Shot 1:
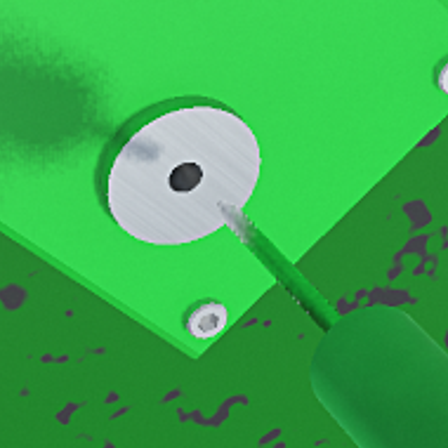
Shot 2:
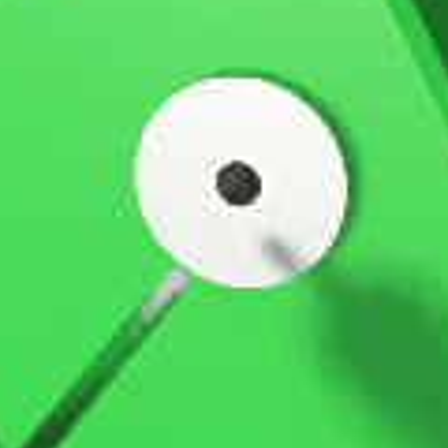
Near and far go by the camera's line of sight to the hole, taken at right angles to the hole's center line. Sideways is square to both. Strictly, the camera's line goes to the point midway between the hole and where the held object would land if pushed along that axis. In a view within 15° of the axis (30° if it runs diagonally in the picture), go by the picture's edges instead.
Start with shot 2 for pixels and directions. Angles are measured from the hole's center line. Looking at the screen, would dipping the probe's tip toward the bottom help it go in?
Yes
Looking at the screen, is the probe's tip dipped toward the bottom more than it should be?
No
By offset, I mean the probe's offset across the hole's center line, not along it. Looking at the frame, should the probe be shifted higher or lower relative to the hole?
Higher
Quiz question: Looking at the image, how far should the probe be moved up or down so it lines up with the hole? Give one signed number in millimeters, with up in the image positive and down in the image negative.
+3.5 mm
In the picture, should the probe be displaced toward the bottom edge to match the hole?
No
